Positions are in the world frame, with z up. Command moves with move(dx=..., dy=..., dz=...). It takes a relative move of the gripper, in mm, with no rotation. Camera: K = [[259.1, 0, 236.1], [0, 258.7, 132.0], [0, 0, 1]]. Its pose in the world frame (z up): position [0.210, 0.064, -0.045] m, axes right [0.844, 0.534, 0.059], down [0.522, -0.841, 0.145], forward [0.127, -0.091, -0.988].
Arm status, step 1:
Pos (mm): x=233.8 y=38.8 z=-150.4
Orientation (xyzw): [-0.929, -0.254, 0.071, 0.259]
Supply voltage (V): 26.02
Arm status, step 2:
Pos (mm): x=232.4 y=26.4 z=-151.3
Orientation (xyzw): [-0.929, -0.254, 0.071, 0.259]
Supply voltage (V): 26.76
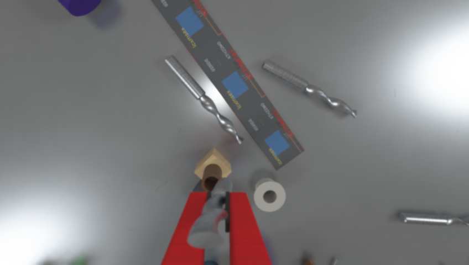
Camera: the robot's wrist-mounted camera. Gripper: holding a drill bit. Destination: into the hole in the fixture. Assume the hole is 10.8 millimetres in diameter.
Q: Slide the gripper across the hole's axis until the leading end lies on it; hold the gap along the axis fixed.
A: move(dx=-4.7, dy=-9.3, dz=0.0)
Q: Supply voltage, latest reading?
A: 26.76 V
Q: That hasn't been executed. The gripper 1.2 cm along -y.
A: move(dx=0.0, dy=-12.0, dz=0.0)
